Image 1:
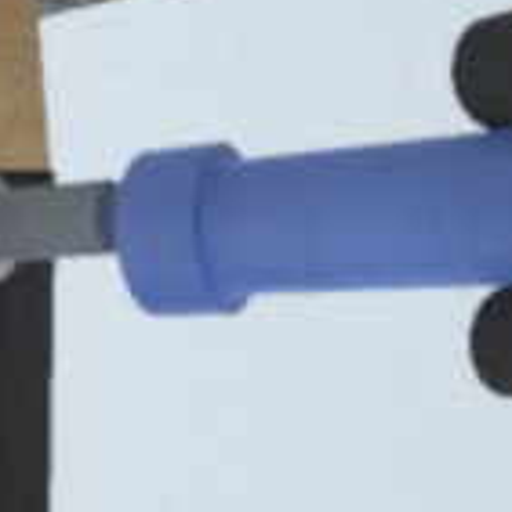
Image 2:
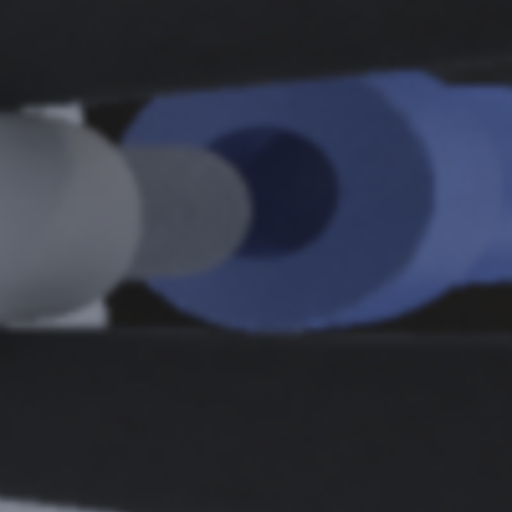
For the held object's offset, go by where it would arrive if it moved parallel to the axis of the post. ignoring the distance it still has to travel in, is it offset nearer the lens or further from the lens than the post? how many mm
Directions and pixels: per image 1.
nearer the lens, 1.1 mm
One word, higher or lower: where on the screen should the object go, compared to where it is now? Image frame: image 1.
higher
